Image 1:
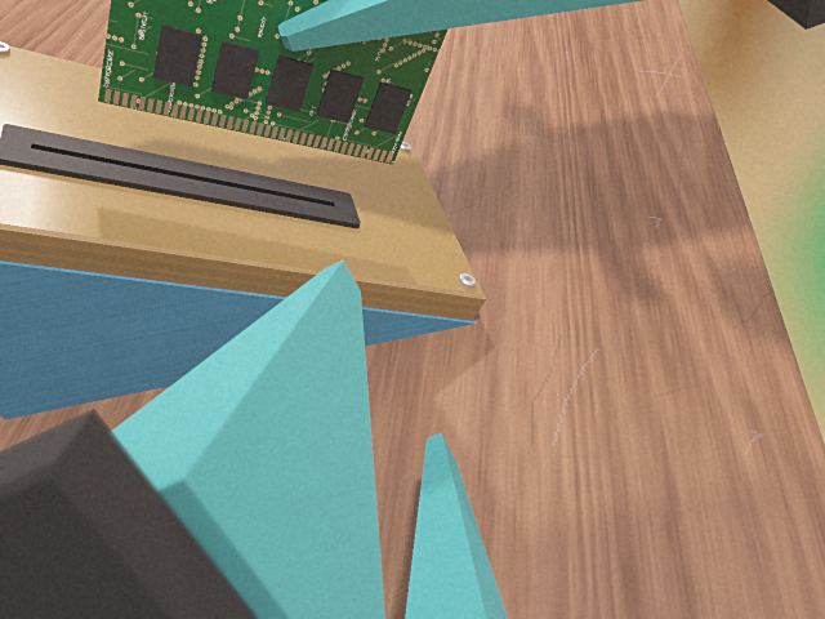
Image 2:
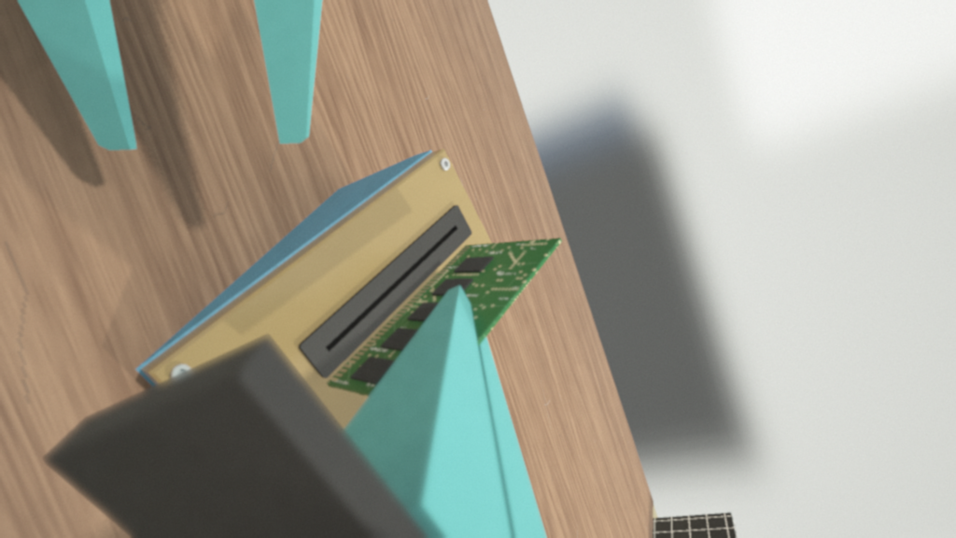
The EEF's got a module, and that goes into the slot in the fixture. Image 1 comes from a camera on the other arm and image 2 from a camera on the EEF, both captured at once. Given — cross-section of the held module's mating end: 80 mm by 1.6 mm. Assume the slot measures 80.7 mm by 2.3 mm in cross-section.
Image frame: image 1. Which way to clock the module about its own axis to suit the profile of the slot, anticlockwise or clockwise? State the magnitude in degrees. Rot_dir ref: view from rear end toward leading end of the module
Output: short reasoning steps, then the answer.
Across its leading end, its midline runs from [105, 102] to [386, 162]
Matched to the slot, that would run from [105, 103] to [386, 161]
So it's rolled about 1° clockwise
Answer: Anticlockwise, 1°
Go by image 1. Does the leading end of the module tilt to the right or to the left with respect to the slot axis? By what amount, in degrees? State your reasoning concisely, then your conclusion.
Leading end at [257, 134]
30 mm back along its center line: [287, 28]
If it were straight, that would be at [290, 30]
The difference has a component of 3.8 px to the left
At about 4.2 px/mm, that's 3.8 / 4.2 = 0.9 mm
Its rear end leans asin(0.9 / 30) = 2° that way, so its leading end points to the right
Answer: Right, 2°
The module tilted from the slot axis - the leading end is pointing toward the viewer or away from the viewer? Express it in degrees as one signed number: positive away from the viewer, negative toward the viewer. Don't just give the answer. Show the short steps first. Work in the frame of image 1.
Leading end at [257, 134]
30 mm back along its center line: [287, 28]
If it were straight, that would be at [290, 30]
The difference has a component of 1.0 px away from the viewer
At about 1.45 px/mm, that's 1.0 / 1.45 = 0.7 mm
Its rear end leans asin(0.7 / 30) = 1° that way, so its leading end points toward the viewer
Answer: -1
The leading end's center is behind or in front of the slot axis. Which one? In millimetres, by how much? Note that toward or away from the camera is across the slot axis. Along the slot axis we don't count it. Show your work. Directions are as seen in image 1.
Image 1: leading end at [257, 134], slot at [196, 177]
Image 2: leading end at [406, 306], slot at [399, 280]
Let g be the gap along the axis, d the offset away from image 1's camera, and s the offset to the right in image 1
s ≈ 12.1 mm
In image 1 it looks 15.8 mm out along the axis: 0.85 g + 0.53 d - 0.02 s = 15.8
In image 2 it looks 9.4 mm across the axis (down is positive): 0.92 d + 0.39 s = 9.4
Solving: g = 15.7 mm, d = 5.1 mm
Answer: Behind, 5.1 mm
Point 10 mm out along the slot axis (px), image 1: [205, 146]
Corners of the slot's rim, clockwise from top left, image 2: [327, 345], [454, 226], [456, 230], [331, 349]
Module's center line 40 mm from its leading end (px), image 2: [488, 309]
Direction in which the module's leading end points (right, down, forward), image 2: [-0.74, 0.02, 0.67]
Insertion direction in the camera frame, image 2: [-0.72, 0.03, 0.69]
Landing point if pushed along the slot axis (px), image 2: [381, 305]
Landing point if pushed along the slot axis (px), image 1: [242, 182]
